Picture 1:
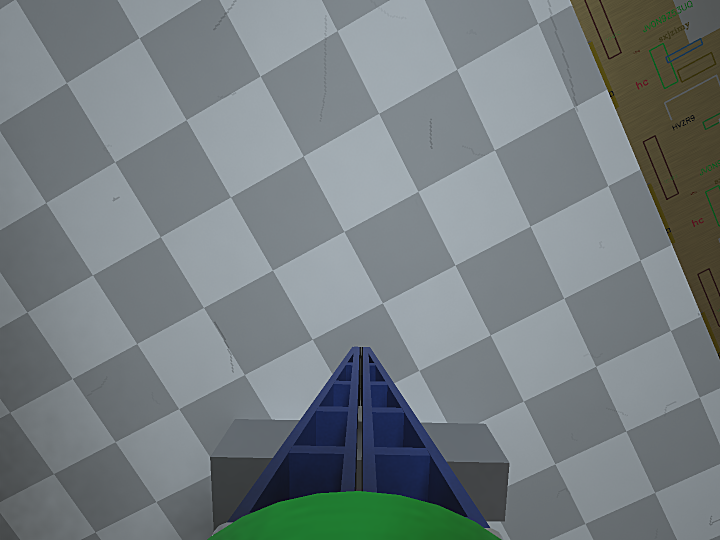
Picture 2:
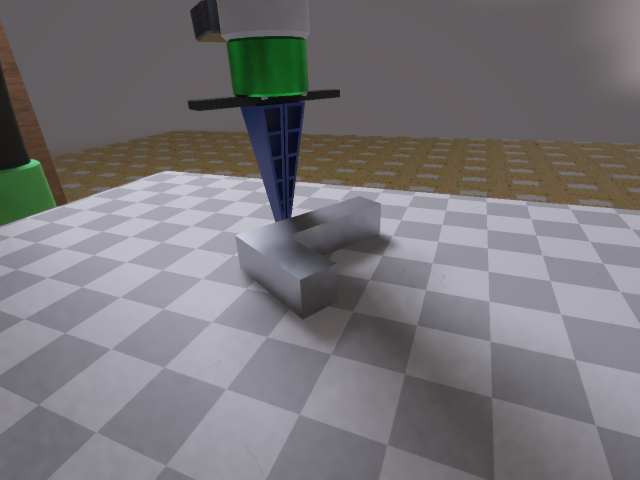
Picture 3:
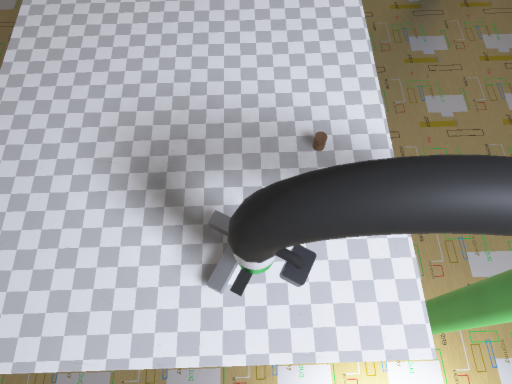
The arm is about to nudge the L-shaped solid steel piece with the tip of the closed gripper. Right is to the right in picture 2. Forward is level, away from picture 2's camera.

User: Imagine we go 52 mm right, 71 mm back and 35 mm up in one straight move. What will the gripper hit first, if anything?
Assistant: The L-shaped solid steel piece
